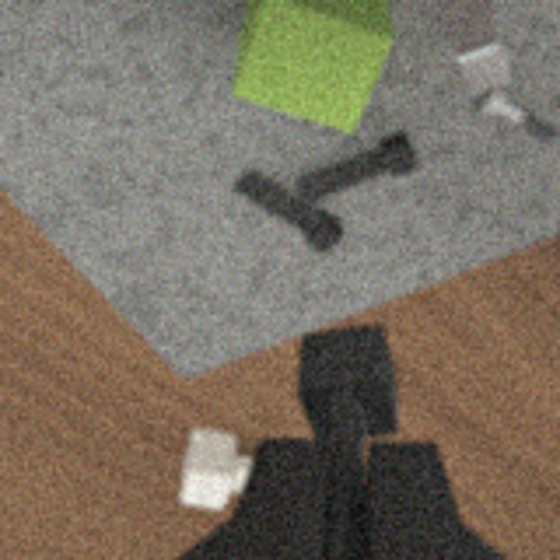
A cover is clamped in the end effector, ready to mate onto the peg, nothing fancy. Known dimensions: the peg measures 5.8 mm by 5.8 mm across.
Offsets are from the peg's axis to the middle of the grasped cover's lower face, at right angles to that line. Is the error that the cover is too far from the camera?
Yes
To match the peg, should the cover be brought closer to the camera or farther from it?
Closer
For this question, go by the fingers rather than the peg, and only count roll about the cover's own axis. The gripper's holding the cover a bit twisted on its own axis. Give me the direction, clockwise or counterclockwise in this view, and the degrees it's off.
Counterclockwise, 13.3°
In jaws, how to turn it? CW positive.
+13.3°
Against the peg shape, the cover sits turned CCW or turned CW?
CW
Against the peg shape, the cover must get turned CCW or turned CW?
CCW
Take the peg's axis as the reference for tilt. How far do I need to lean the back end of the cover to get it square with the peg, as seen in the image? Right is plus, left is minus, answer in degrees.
3.7°
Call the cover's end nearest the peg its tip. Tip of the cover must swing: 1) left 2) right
1
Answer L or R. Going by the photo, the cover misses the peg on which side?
L
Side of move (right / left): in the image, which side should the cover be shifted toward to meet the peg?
Right
